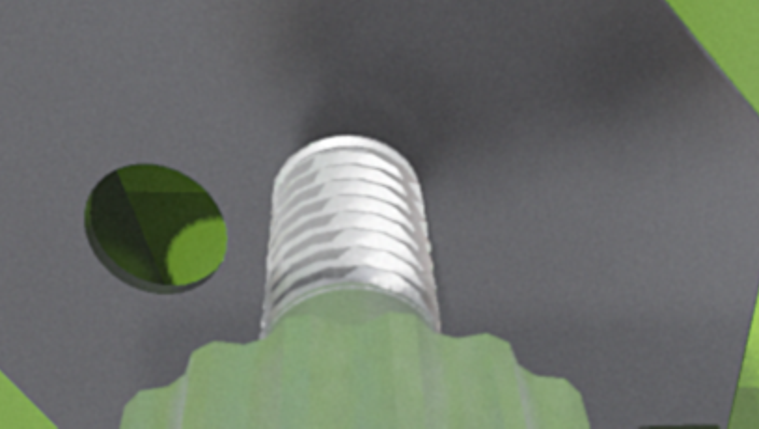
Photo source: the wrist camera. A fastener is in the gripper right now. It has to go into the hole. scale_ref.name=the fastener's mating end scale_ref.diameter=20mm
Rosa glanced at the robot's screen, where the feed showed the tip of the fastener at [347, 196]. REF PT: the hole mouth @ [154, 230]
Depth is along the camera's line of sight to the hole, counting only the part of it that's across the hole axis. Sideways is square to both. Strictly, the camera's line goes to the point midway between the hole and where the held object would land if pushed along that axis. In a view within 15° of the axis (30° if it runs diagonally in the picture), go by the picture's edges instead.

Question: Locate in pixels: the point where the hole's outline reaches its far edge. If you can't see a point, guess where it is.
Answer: [130, 286]

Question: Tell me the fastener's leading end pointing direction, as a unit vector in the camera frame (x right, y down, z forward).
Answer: [-0.01, -0.40, 0.92]

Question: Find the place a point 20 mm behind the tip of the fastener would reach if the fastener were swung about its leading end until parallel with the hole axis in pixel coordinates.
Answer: [319, 283]

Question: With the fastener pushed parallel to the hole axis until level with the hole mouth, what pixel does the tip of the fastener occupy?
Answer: [353, 176]

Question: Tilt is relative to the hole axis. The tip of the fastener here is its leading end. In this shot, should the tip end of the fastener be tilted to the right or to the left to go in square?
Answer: It should be tilted to the right.

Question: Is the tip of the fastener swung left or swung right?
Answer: It's swung left.

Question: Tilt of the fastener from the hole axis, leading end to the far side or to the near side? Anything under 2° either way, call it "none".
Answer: none

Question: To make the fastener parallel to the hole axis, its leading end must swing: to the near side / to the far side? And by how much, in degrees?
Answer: 1° to the far side

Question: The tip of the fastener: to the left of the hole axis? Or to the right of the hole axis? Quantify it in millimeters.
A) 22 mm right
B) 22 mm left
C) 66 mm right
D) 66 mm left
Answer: A

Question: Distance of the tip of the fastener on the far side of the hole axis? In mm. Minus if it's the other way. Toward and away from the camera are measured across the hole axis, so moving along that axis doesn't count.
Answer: -22

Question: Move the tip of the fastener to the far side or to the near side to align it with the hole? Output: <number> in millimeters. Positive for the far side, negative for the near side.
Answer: +22

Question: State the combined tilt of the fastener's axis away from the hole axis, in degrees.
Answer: 11
